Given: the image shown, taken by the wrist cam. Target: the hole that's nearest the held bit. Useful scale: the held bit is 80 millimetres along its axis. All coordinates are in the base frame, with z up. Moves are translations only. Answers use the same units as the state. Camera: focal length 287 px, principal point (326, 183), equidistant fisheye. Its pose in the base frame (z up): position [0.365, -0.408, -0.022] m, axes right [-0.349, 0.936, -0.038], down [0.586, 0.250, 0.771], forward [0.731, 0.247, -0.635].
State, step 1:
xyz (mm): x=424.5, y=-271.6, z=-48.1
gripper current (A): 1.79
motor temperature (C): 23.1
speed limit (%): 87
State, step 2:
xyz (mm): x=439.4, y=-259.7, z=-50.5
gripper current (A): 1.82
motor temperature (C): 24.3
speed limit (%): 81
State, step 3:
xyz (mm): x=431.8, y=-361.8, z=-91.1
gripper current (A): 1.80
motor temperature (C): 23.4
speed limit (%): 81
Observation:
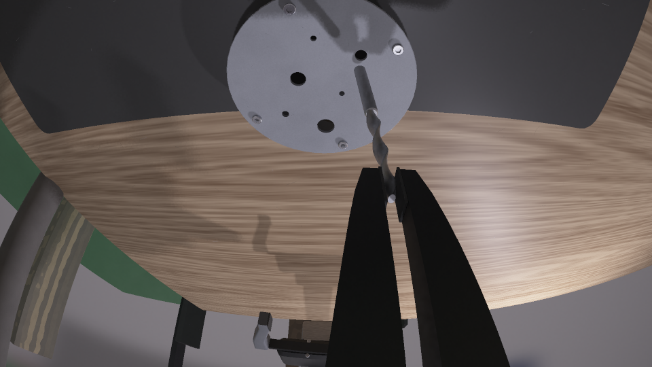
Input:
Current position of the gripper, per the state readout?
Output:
x=431.8, y=-361.8, z=-91.1
